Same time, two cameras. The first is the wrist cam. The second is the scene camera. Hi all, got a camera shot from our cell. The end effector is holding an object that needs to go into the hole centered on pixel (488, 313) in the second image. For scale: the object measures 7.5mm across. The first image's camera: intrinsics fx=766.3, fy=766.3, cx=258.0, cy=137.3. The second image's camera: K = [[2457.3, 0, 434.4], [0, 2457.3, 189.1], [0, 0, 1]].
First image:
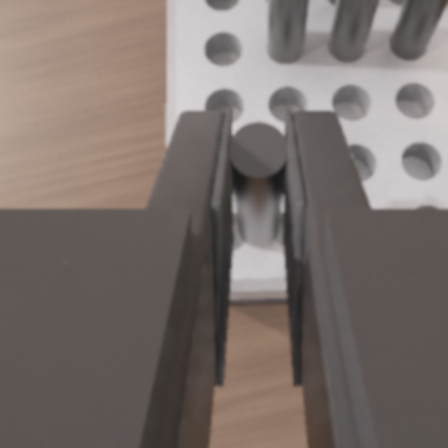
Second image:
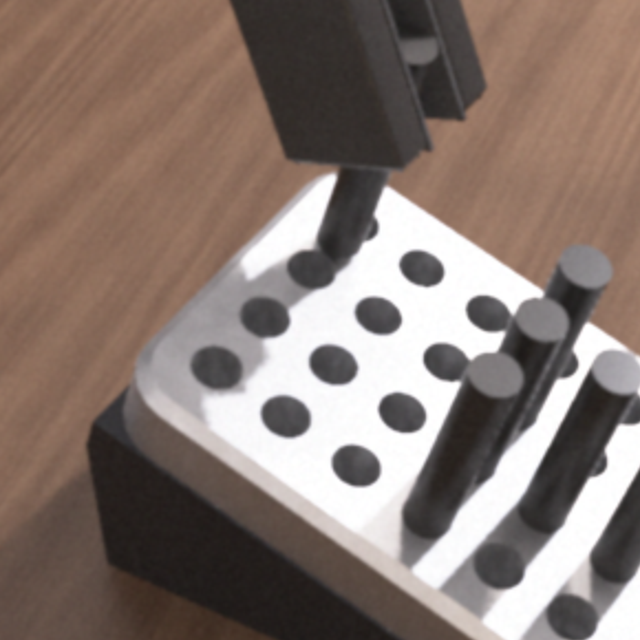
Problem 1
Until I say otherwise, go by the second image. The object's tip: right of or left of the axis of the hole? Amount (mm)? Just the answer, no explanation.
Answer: left, 24.9 mm

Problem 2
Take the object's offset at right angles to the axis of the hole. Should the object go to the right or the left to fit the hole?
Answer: It should go to the right.

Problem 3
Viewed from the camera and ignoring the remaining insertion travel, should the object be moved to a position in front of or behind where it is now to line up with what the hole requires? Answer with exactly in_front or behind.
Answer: in_front

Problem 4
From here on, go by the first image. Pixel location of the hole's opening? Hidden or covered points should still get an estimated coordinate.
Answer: [224, 106]

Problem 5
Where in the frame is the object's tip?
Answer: [258, 227]

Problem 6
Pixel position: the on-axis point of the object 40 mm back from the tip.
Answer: [258, 157]

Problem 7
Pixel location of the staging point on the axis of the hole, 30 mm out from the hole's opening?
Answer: [216, 33]

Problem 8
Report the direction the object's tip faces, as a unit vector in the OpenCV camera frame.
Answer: [0.00, 0.34, 0.94]

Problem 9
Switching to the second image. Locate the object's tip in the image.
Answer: [339, 238]

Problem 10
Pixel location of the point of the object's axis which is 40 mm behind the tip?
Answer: [406, 59]

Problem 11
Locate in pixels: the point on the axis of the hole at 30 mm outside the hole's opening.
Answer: [546, 186]

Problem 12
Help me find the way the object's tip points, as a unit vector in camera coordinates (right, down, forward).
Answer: [-0.26, 0.63, 0.73]

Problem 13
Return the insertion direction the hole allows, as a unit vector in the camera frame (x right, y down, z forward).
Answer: [-0.26, 0.63, 0.73]

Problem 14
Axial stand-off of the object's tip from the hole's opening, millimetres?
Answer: 1.7 mm

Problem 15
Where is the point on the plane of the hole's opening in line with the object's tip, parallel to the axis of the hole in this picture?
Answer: [337, 246]

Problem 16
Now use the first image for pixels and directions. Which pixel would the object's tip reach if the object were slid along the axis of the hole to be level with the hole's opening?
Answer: [258, 229]

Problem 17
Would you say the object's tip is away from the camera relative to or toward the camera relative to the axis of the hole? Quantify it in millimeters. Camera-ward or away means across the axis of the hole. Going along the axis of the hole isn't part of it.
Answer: toward, 24.4 mm

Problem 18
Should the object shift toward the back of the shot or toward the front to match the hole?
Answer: Toward the back
